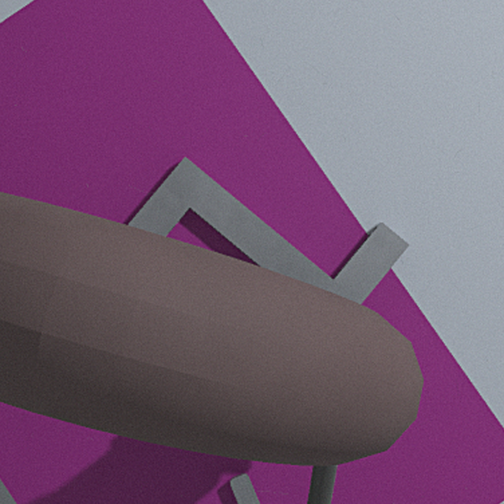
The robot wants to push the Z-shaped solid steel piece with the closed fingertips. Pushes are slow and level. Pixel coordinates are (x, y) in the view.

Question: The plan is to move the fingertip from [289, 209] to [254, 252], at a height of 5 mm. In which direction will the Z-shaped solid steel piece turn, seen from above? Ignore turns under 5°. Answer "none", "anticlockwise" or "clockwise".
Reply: none
